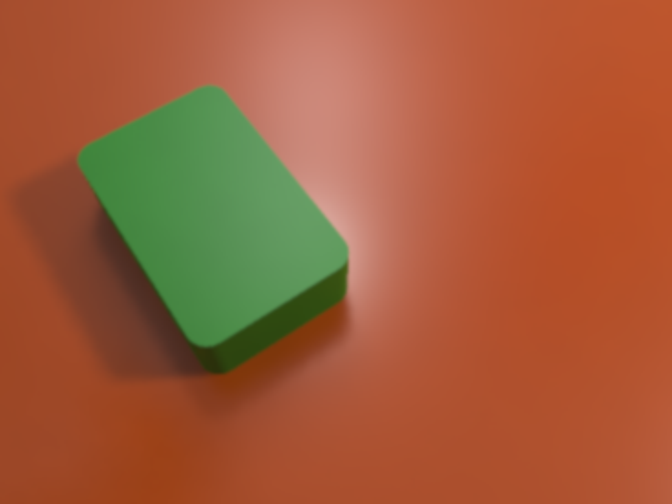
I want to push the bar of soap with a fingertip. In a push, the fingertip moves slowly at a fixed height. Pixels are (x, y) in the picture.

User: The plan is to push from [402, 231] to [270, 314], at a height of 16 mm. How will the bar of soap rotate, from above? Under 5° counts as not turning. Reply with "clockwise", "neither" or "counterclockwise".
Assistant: clockwise
